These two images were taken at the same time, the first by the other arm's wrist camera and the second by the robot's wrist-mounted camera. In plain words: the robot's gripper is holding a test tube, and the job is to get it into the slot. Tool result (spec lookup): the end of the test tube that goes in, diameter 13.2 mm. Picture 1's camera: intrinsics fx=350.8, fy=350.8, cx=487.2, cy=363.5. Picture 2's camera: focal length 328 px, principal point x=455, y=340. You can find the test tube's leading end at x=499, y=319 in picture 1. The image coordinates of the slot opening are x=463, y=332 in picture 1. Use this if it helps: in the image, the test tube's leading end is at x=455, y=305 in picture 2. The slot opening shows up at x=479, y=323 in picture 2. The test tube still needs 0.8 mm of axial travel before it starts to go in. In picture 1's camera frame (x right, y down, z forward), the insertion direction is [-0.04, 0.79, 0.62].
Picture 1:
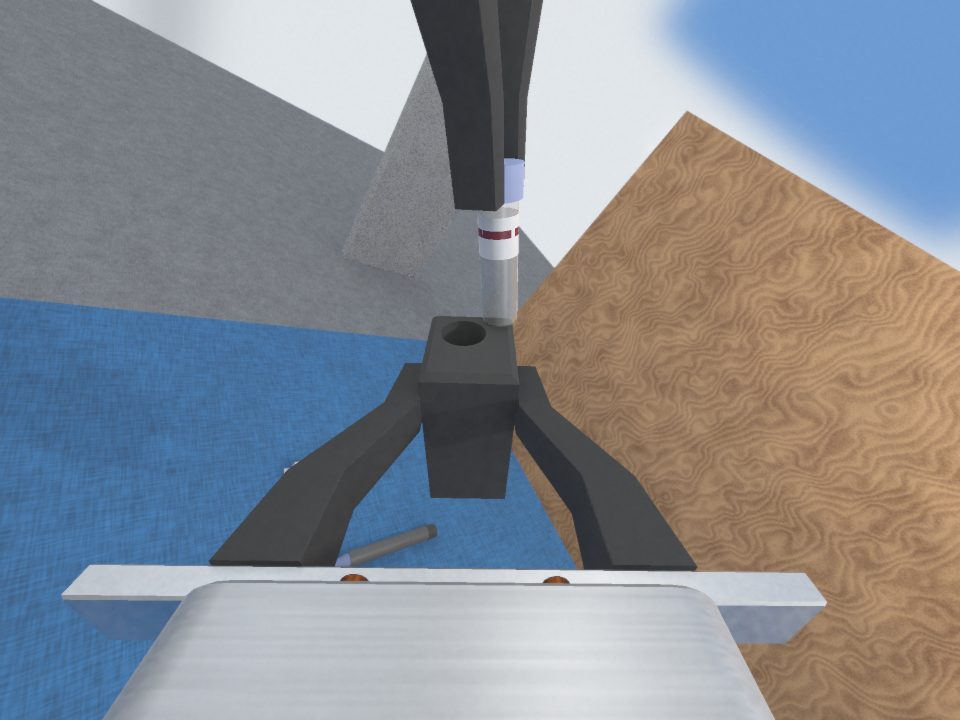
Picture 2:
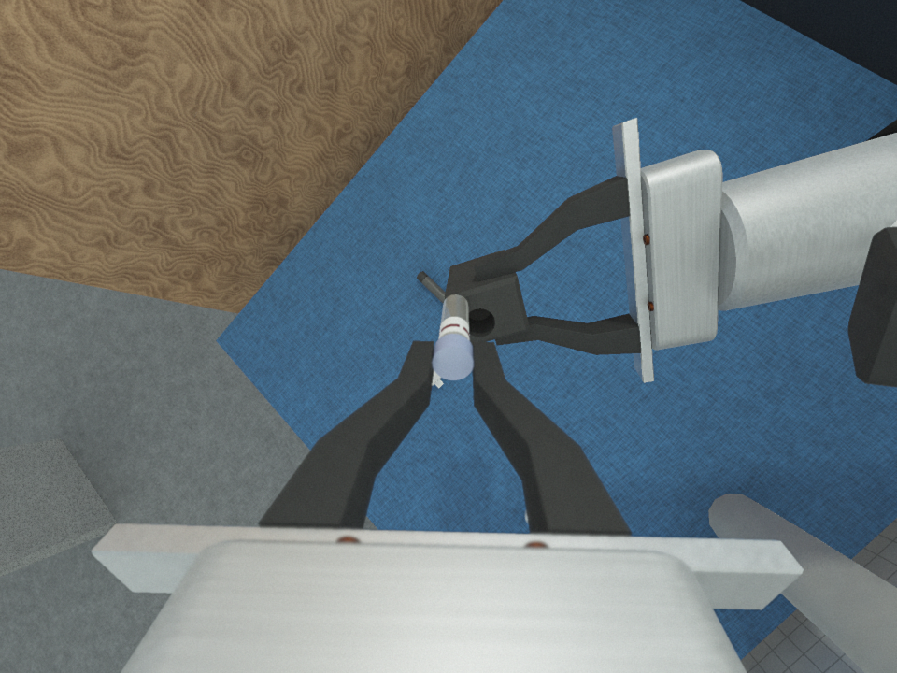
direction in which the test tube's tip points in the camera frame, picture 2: [0.02, -0.51, 0.86]
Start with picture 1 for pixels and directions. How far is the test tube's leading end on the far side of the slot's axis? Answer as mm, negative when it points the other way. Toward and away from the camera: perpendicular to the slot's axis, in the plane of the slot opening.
9
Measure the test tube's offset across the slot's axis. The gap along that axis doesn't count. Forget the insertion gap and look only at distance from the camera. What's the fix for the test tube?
Move it toward the camera.
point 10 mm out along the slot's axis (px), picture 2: x=480, y=330
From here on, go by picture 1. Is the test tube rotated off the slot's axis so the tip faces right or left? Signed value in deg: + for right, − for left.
4
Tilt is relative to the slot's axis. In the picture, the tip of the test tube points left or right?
right
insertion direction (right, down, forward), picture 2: [0.03, -0.45, 0.89]
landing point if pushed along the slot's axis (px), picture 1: x=499, y=320
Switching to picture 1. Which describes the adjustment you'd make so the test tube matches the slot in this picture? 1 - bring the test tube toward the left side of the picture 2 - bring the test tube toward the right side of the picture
1
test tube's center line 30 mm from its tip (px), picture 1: x=498, y=240
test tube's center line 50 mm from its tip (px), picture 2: x=453, y=359
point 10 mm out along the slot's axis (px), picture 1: x=463, y=308
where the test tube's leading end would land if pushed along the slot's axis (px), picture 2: x=455, y=305
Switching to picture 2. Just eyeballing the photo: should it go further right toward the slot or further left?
It should go further right.
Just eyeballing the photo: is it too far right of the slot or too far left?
It's too far left.
